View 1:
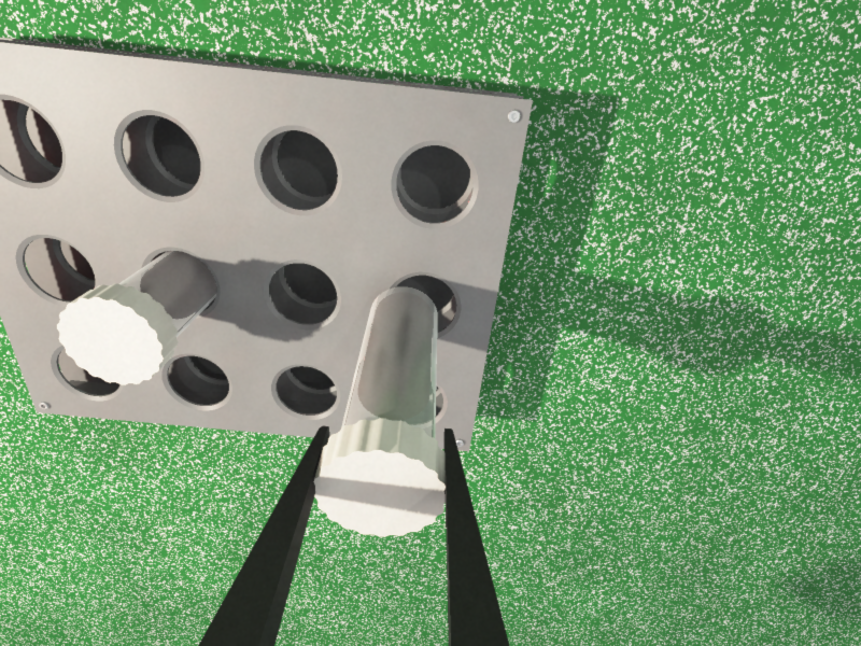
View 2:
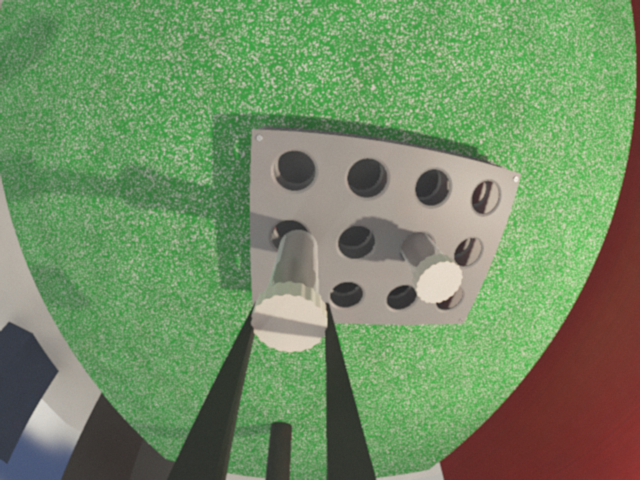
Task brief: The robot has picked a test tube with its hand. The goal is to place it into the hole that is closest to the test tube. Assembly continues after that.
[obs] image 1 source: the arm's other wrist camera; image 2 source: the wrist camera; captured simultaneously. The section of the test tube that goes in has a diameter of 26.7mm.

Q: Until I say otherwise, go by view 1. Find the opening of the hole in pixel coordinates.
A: [422, 307]
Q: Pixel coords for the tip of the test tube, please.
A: [404, 315]
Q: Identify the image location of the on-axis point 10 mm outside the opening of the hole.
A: [421, 318]
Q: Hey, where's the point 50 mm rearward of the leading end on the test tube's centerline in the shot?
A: [392, 400]
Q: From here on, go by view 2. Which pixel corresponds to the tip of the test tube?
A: [298, 247]
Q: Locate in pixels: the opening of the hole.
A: [289, 238]
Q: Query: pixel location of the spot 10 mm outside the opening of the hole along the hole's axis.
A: [288, 244]
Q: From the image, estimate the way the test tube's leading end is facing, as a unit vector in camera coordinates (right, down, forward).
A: [-0.01, -0.39, 0.92]
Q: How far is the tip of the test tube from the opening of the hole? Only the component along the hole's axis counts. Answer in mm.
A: 10 mm
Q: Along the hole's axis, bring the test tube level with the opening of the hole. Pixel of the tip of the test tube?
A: [299, 240]
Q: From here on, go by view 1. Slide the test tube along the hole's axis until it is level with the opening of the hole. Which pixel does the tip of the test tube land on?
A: [405, 303]
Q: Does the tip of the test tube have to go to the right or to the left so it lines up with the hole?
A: right
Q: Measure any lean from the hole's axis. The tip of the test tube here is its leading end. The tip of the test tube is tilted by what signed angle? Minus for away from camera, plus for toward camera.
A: +4°
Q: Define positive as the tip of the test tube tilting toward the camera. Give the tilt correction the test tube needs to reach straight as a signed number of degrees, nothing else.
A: -4
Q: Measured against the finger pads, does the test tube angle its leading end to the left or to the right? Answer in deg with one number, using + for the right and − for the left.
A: 1
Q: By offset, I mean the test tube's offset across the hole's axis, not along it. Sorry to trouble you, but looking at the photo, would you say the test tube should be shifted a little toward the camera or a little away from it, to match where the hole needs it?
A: away
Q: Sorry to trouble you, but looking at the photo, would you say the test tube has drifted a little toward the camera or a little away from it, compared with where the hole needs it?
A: toward
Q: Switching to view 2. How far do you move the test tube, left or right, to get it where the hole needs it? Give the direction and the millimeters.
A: 7 mm left
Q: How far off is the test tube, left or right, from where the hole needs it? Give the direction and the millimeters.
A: 7 mm right
